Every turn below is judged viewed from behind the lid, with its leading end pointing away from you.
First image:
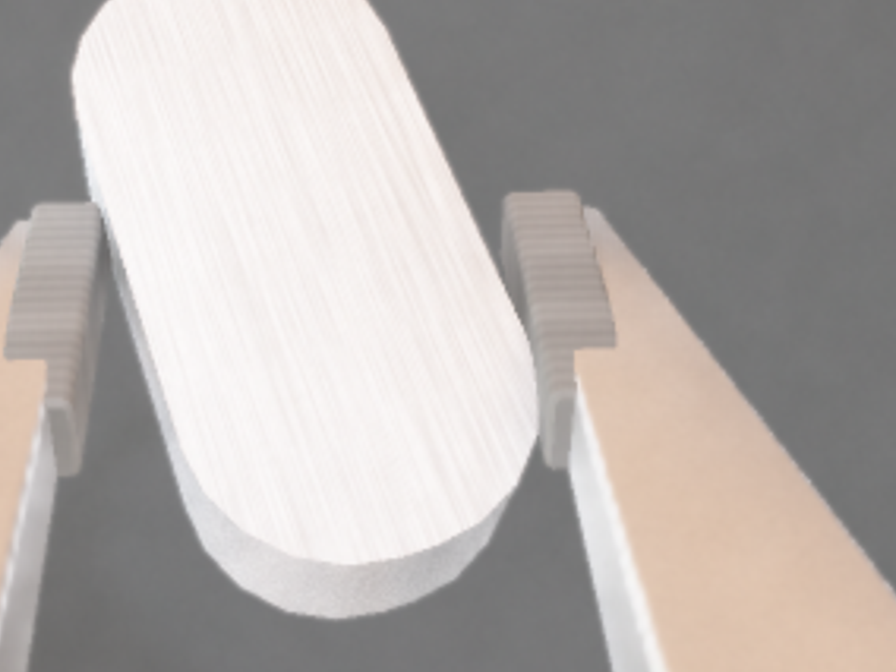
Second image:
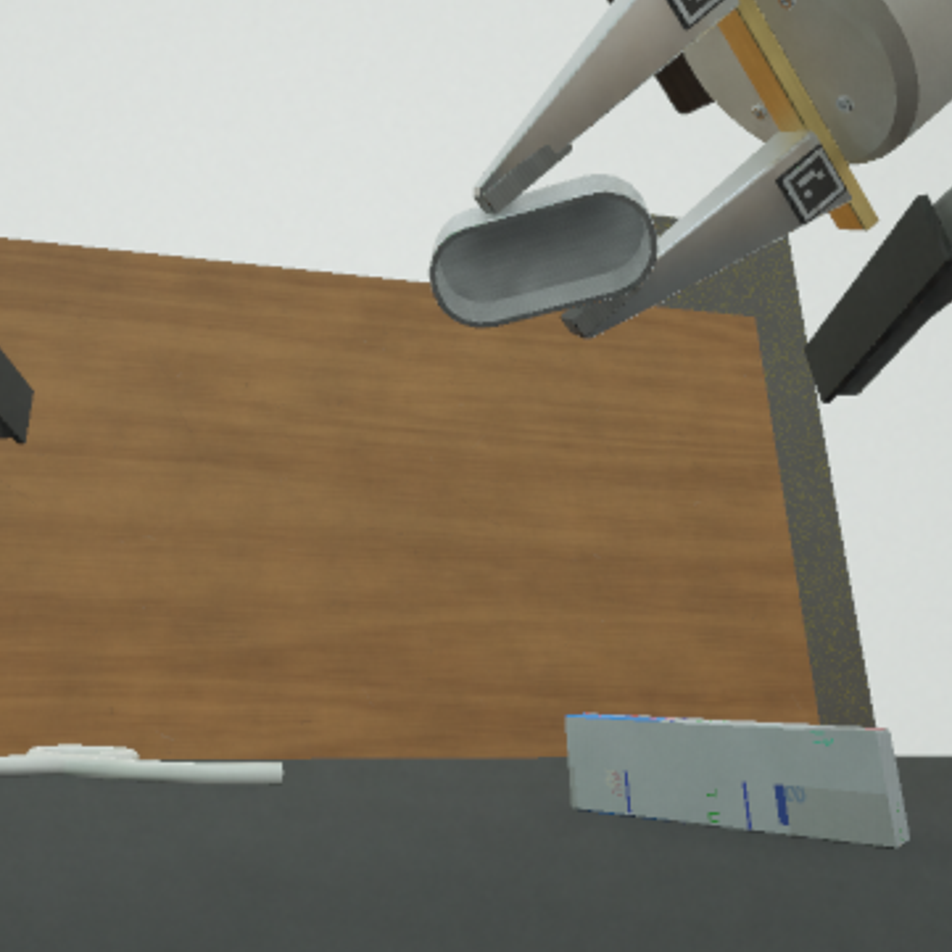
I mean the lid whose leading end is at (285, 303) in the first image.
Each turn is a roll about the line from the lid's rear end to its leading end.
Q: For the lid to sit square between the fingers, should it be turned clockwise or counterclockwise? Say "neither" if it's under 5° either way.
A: clockwise
